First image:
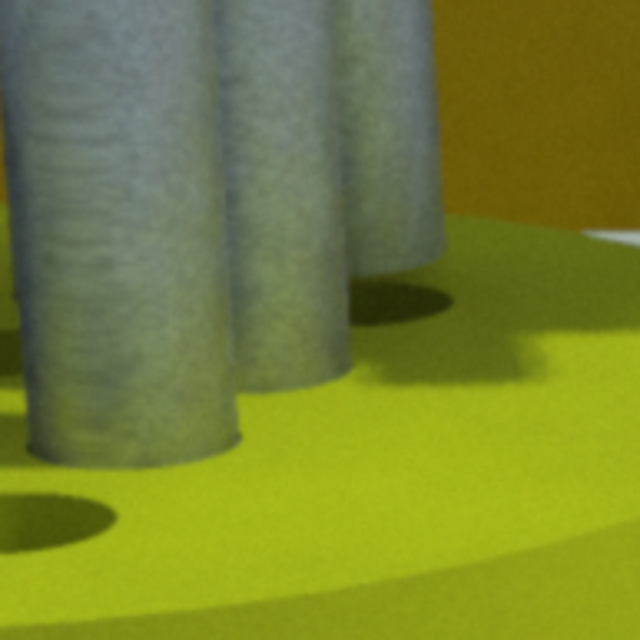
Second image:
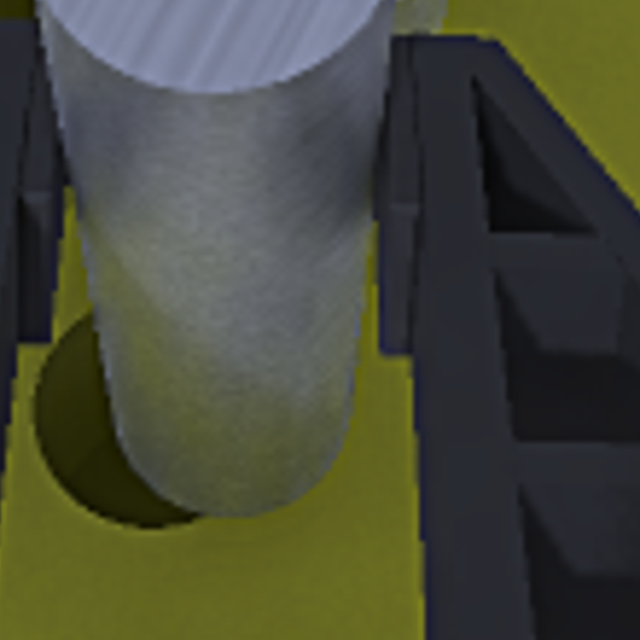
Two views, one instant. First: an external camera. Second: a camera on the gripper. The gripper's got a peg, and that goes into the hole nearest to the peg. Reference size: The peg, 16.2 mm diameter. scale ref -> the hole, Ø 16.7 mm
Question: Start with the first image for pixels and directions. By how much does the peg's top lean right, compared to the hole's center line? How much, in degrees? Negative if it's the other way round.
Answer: -1
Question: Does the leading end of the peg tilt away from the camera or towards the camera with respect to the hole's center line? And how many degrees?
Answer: away, 1°
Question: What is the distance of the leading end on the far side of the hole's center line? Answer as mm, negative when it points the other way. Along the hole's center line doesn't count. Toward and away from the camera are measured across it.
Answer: 5.3
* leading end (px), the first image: (353, 252)
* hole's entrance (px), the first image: (357, 304)
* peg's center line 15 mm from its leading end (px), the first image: (341, 84)
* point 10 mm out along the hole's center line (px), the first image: (351, 191)
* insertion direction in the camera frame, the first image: [0.01, 0.94, 0.34]
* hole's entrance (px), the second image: (153, 410)
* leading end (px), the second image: (231, 401)
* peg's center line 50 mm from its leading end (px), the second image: (222, 149)
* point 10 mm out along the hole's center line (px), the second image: (152, 372)
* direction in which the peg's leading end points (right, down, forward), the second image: [0.01, 0.31, 0.95]
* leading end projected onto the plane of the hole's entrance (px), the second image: (231, 413)
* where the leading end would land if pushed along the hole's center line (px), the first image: (354, 290)
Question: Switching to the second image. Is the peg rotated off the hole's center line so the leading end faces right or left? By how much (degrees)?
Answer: right, 1°
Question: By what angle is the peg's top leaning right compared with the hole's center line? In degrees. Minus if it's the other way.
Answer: -1
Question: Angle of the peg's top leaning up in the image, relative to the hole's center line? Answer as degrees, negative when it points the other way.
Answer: 1
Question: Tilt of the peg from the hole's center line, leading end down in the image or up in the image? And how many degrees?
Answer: down, 1°
